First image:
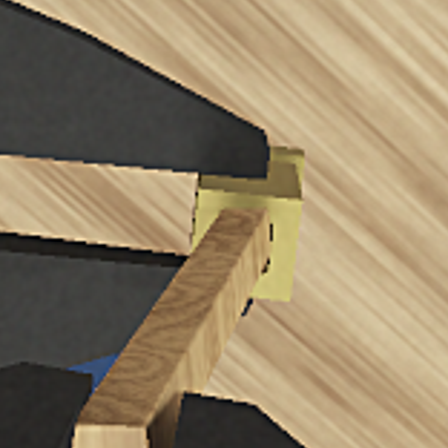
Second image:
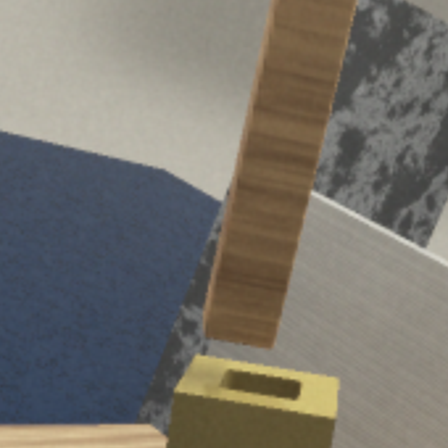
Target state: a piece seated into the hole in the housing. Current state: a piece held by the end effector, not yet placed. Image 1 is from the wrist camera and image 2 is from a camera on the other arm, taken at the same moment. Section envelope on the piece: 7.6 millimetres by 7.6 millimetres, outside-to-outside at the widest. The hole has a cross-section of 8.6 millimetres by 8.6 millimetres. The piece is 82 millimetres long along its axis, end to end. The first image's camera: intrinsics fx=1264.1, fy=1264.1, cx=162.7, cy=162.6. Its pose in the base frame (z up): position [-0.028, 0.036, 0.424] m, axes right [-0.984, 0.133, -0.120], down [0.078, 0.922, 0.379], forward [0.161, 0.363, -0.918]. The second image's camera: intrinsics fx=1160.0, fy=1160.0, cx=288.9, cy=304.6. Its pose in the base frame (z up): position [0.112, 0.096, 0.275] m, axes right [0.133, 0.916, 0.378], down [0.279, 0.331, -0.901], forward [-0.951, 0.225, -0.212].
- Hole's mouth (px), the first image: (244, 245)
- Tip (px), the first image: (246, 231)
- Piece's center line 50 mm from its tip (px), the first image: (179, 344)
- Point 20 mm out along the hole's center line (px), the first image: (242, 275)
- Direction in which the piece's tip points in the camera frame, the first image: [0.22, -0.22, 0.95]
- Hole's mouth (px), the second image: (261, 384)
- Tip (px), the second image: (237, 331)
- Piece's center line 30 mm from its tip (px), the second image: (300, 57)
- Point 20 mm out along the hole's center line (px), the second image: (289, 203)
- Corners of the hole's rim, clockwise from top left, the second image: (226, 368), (302, 381), (298, 401), (217, 387)
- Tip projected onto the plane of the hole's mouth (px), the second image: (230, 379)
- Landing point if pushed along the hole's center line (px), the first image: (246, 224)

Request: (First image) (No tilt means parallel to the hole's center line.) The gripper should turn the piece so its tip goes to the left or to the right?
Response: So the tip goes to the left.

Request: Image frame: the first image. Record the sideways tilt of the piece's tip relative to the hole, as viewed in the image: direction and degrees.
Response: Right, 8.4°

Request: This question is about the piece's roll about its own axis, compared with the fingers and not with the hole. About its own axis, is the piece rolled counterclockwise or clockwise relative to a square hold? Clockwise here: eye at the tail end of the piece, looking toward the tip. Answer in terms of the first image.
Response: Counterclockwise

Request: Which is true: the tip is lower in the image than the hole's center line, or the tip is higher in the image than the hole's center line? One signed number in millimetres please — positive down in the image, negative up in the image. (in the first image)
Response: -3.4

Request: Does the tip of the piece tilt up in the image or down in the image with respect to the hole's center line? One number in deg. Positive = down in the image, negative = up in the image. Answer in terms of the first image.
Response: -3.7

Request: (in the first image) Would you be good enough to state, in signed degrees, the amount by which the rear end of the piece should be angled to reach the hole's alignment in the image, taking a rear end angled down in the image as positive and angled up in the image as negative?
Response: -3.7°

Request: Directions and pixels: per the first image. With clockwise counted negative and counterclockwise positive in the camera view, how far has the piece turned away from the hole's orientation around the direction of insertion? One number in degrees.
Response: +9.5°

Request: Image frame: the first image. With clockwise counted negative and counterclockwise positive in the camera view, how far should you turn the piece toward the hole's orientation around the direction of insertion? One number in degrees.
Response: -9.5°
